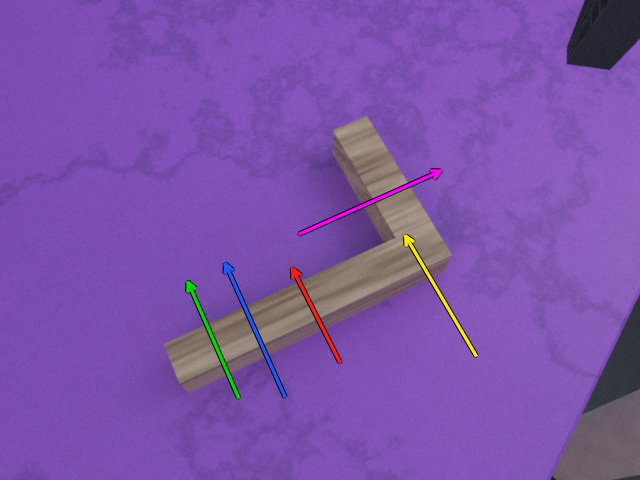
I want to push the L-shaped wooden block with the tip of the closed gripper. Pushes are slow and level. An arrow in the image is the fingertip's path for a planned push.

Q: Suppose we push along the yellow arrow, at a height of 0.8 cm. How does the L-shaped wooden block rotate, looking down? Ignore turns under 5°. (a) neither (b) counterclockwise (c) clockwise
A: b
